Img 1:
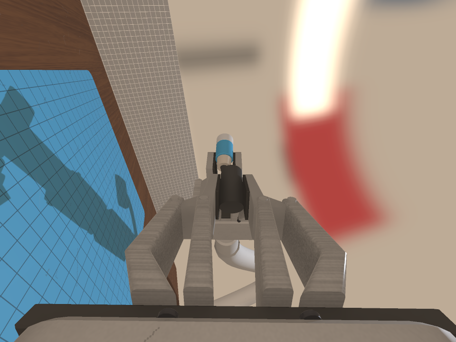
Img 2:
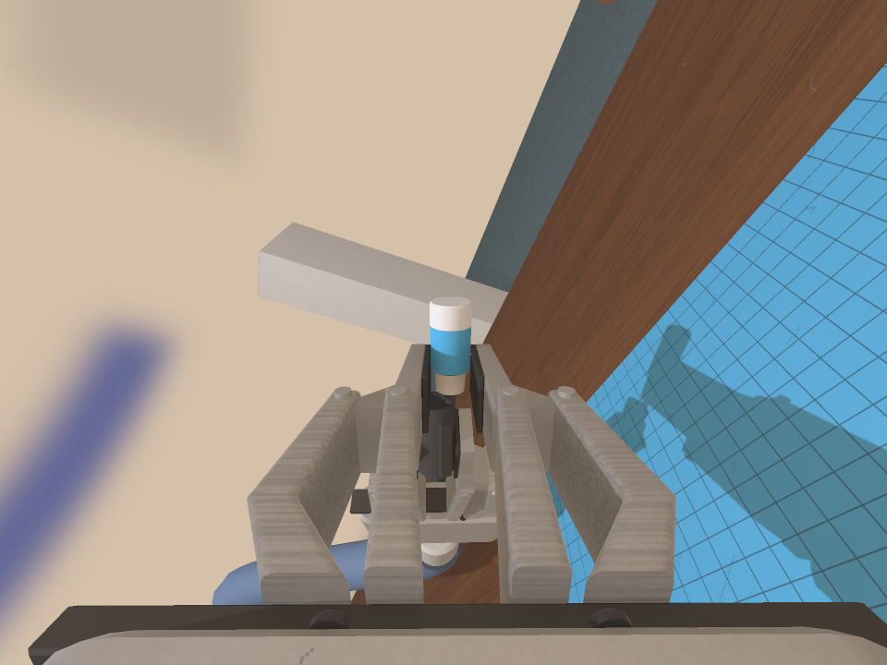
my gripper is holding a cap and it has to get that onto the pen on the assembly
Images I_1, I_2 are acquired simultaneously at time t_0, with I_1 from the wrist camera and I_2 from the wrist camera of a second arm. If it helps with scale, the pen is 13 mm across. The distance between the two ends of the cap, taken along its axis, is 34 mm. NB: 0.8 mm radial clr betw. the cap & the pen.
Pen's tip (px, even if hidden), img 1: [223, 173]
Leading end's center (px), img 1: [231, 171]
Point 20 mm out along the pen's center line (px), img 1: [223, 192]
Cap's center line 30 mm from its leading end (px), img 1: [231, 203]
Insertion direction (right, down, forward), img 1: [0.01, -0.75, 0.66]
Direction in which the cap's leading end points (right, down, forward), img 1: [0.01, -0.75, 0.66]
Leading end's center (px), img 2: [435, 400]
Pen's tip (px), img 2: [450, 401]
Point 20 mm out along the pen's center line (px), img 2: [449, 442]
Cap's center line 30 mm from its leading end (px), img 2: [435, 458]
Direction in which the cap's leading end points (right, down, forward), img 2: [0.00, -0.95, -0.32]
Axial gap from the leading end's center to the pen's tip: 0.6 mm
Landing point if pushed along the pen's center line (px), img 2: [435, 399]
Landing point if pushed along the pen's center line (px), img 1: [231, 171]
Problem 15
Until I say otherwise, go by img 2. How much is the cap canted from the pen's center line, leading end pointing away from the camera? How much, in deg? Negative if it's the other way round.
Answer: 0.0
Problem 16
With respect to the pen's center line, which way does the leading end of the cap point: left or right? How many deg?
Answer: 0.0°
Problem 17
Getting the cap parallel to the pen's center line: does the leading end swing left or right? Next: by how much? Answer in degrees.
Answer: 0.0°
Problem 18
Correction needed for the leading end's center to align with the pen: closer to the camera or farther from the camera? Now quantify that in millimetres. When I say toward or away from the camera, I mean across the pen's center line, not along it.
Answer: Closer, 2.3 mm
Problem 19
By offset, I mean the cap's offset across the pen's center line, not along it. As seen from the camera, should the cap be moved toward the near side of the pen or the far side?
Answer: near
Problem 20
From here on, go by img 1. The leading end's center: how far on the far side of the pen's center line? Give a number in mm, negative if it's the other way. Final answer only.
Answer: -2.5
